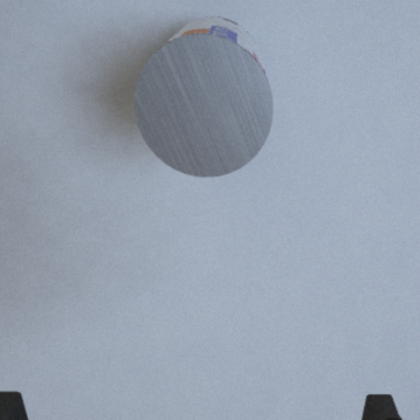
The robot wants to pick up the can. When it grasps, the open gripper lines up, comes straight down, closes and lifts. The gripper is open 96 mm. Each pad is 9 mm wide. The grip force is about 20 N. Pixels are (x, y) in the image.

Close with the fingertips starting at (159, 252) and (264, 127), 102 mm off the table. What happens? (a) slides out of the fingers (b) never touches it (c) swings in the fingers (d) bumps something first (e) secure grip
d
